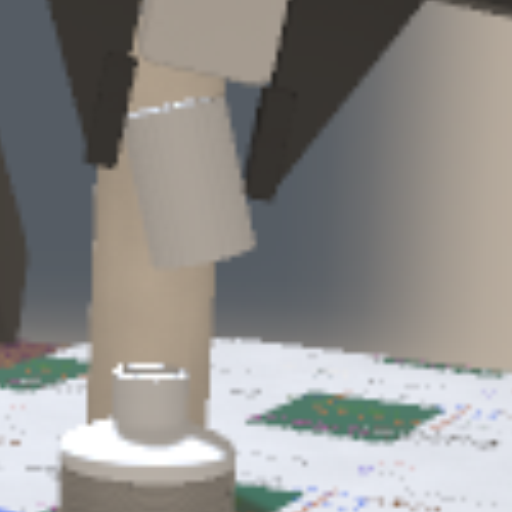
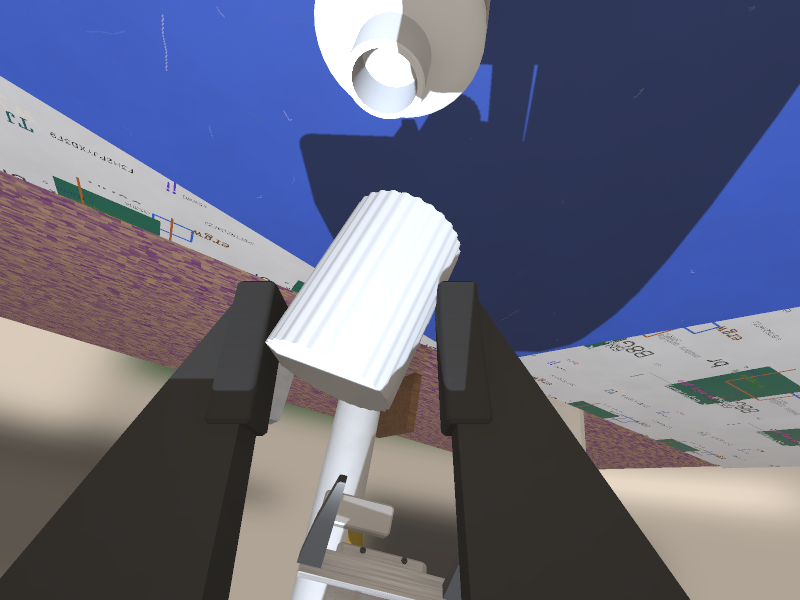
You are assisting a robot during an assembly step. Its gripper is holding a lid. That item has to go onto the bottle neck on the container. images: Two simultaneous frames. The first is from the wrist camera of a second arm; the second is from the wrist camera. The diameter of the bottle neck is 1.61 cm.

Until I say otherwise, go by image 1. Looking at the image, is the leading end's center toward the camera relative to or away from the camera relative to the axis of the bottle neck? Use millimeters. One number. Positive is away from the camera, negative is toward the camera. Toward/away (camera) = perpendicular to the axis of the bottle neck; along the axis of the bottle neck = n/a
-12.1

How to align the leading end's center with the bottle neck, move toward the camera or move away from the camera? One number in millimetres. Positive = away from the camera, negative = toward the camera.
+12.1

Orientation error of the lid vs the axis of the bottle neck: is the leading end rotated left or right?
Right

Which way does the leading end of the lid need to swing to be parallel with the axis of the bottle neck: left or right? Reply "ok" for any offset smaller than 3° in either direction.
Left

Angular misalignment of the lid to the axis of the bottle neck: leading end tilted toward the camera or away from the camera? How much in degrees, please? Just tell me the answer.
Away, 1°

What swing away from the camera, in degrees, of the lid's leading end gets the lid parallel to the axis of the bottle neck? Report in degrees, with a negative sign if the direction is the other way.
-1
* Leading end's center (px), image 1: [204, 256]
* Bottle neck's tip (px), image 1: [151, 371]
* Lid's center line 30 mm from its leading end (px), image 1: [173, 110]
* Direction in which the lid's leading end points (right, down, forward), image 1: [0.20, 0.97, 0.14]
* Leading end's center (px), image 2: [406, 234]
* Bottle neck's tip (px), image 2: [384, 83]
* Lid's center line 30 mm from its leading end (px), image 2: [329, 372]
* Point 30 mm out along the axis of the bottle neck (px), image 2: [349, 192]
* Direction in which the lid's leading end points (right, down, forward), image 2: [0.41, -0.79, 0.47]
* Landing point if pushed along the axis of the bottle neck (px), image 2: [425, 143]
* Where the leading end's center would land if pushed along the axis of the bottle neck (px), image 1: [198, 384]
